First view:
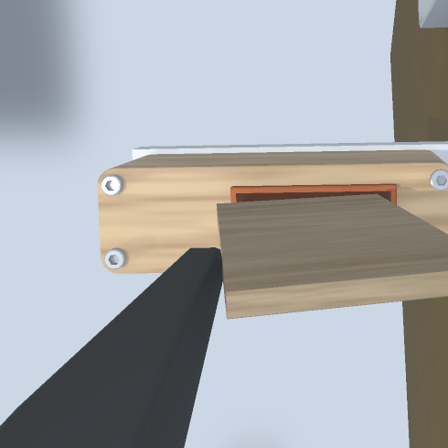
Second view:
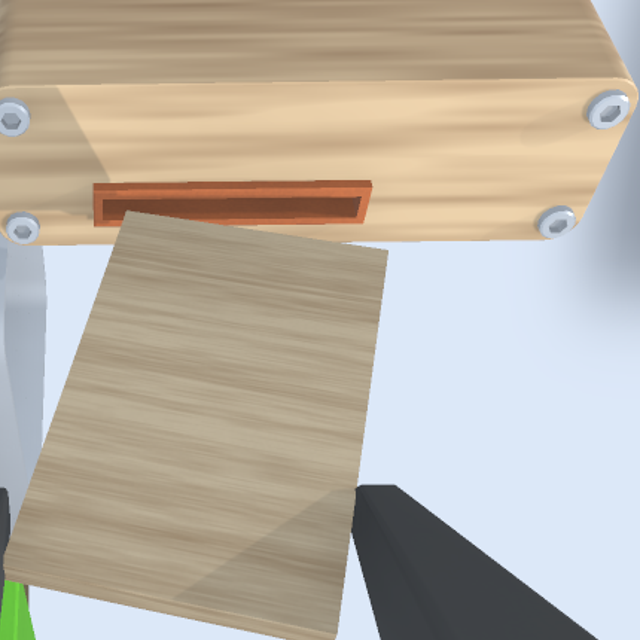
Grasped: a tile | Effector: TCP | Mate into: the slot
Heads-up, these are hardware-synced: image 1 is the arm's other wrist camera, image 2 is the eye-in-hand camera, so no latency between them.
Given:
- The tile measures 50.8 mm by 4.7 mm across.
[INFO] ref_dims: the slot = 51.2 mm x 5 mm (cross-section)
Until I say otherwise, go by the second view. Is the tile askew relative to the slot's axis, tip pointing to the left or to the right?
right

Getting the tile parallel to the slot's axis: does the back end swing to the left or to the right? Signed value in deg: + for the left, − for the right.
-14

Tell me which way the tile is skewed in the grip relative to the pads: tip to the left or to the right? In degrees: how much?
right, 14°

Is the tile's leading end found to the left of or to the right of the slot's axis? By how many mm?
right, 4 mm

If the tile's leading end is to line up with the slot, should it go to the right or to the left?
left

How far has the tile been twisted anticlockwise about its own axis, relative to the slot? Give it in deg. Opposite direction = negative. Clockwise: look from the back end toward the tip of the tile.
0
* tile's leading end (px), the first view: [299, 205]
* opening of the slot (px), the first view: [313, 199]
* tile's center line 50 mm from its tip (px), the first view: [332, 245]
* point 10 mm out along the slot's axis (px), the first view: [311, 206]
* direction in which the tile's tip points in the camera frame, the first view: [-0.22, -0.04, 0.97]
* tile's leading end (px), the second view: [253, 238]
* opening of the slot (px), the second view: [230, 208]
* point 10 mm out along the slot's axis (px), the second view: [234, 242]
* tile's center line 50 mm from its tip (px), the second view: [205, 436]
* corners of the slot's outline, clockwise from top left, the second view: [102, 199], [361, 196], [356, 217], [102, 220]
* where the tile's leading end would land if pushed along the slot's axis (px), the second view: [250, 208]
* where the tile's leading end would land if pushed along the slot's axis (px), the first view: [301, 200]
